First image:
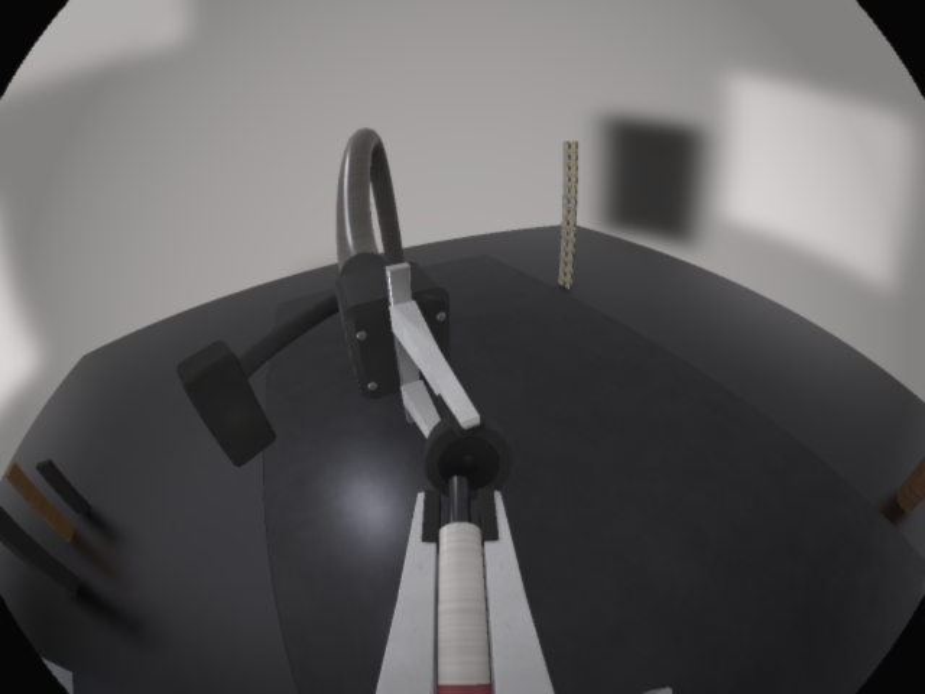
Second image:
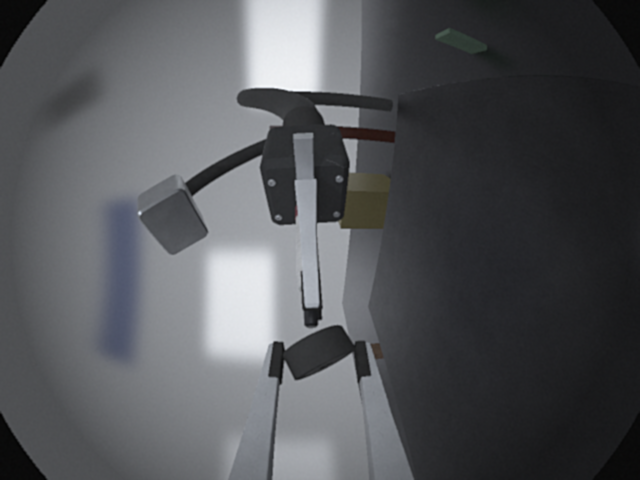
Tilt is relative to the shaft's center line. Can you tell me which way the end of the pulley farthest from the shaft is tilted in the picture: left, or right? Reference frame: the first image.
Left
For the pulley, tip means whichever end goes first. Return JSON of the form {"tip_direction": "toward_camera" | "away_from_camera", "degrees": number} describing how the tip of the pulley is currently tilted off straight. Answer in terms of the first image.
{"tip_direction": "toward_camera", "degrees": 24}
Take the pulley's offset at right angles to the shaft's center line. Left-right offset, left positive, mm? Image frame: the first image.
-4 mm
